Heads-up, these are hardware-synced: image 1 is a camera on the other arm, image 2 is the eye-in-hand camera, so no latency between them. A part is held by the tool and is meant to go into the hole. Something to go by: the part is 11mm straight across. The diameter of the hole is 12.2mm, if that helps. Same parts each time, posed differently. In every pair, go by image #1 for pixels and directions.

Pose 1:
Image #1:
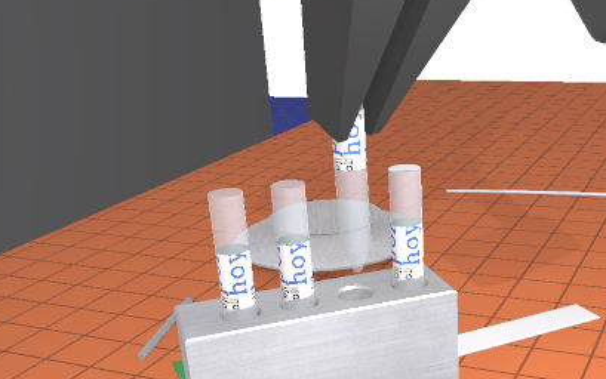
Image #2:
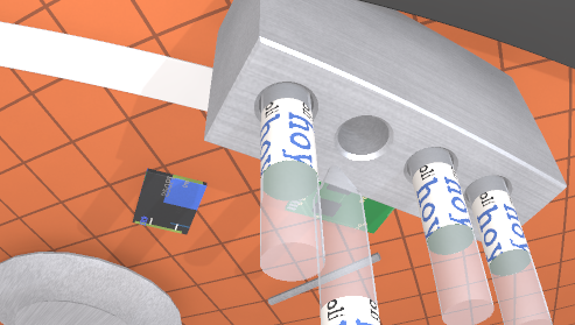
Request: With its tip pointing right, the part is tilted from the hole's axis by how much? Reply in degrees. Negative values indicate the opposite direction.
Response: 0

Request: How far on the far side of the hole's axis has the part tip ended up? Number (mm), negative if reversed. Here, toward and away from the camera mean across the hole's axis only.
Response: 9

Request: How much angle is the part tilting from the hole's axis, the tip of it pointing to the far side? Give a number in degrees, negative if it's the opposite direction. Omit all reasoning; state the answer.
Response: 0

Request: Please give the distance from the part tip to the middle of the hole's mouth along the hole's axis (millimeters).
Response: 5

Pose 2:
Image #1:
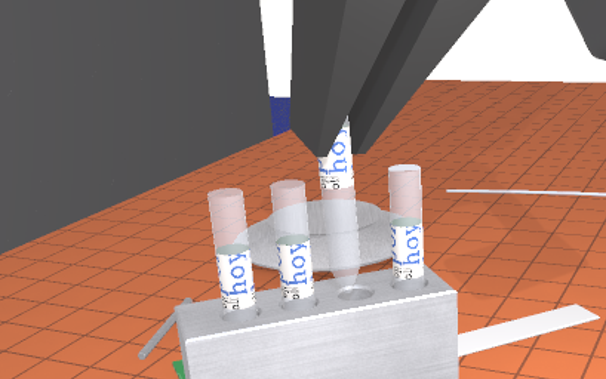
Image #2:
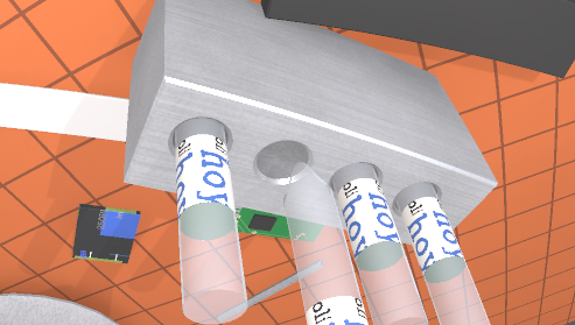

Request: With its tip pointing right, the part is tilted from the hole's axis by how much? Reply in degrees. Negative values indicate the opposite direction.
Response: 1

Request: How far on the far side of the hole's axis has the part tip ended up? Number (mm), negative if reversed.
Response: -3

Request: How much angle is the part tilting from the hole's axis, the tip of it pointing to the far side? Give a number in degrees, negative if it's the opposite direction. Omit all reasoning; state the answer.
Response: -1

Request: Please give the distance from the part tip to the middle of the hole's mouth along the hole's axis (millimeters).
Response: 2

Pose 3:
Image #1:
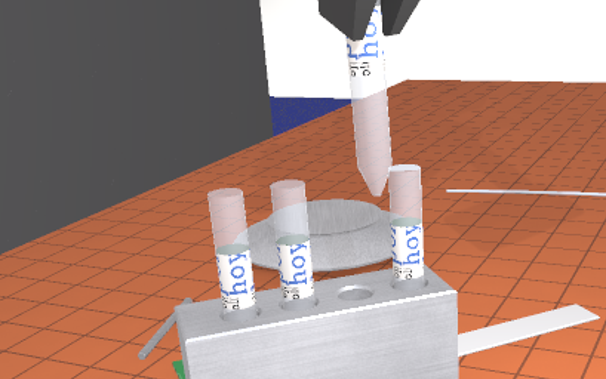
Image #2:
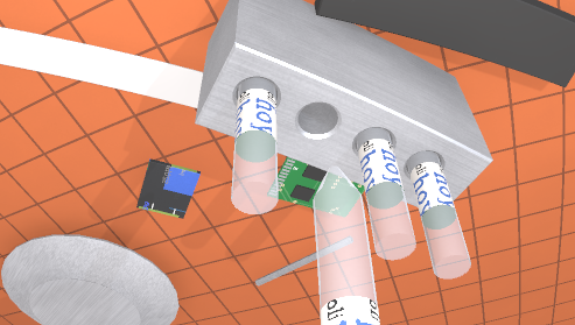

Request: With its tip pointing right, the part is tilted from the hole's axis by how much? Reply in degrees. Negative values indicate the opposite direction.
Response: 1

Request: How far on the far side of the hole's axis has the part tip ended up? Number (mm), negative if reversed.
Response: -10

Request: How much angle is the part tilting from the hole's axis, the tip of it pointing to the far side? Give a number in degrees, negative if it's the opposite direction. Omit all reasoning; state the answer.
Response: -2

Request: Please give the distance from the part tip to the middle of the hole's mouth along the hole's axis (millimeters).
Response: 38

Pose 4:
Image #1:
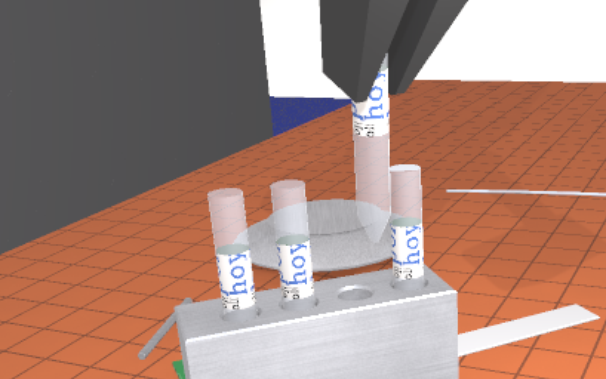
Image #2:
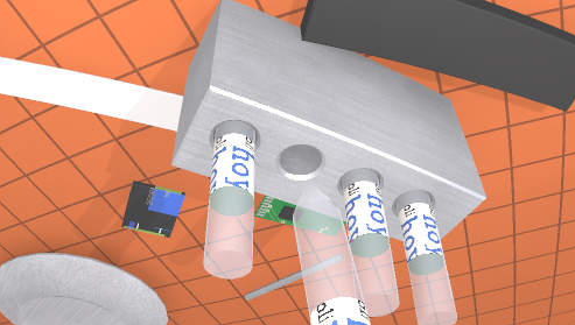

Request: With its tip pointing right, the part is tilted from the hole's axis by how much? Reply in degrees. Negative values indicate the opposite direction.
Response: -1

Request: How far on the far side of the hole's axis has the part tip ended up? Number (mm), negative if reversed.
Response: -10

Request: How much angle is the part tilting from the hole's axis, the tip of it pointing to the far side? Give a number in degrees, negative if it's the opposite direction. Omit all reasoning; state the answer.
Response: 9

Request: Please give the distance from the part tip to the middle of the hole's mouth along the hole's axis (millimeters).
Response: 22

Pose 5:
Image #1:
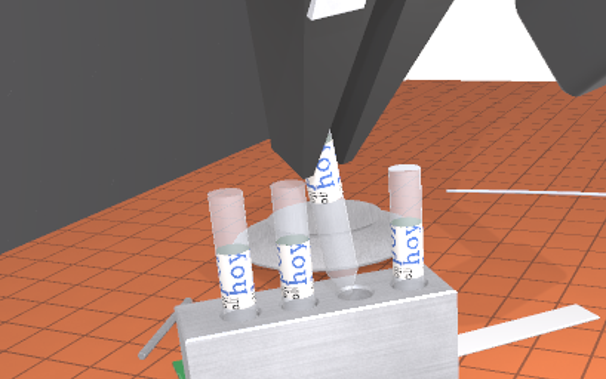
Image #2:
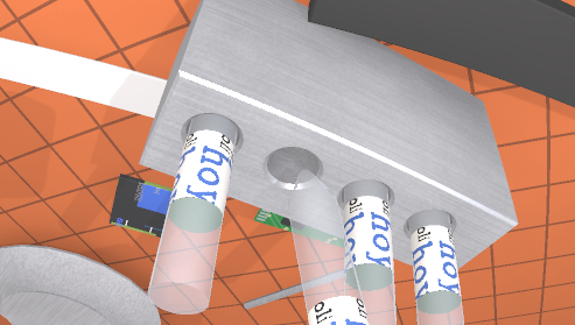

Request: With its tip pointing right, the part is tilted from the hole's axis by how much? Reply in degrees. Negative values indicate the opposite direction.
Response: 7

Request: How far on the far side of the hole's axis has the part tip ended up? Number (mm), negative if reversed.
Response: -1

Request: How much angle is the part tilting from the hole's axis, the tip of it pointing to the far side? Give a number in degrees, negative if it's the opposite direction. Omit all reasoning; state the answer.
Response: 9

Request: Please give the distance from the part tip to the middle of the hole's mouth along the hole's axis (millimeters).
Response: 0
